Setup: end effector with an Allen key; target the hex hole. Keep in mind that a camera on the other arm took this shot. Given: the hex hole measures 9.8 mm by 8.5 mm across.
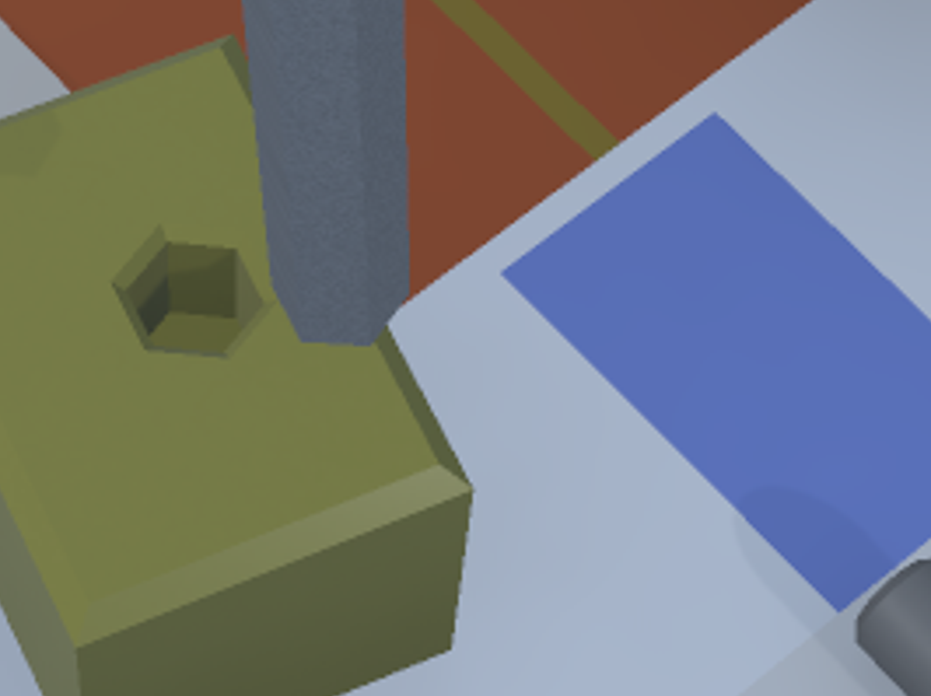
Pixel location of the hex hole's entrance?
(195, 290)

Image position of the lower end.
(340, 293)

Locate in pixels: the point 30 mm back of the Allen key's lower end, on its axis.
(325, 53)

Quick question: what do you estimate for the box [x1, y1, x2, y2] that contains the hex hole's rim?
[129, 235, 261, 345]

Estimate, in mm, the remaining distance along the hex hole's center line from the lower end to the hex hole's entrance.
17.7 mm

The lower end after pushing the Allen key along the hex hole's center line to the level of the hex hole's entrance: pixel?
(333, 424)

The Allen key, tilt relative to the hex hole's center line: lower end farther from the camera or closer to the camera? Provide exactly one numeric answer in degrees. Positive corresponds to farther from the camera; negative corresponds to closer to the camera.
3.9

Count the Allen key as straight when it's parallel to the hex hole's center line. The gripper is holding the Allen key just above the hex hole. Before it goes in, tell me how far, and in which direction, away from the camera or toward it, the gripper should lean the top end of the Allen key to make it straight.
3.9 degrees, away from the camera

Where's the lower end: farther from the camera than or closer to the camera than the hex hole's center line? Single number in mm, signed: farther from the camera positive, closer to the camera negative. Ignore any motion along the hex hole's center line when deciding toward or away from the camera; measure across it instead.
-10.4

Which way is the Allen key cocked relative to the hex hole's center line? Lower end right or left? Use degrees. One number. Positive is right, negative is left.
3.2

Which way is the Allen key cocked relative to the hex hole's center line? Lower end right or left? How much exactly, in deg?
Right, 3.2°

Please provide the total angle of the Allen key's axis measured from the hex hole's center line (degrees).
5.0°
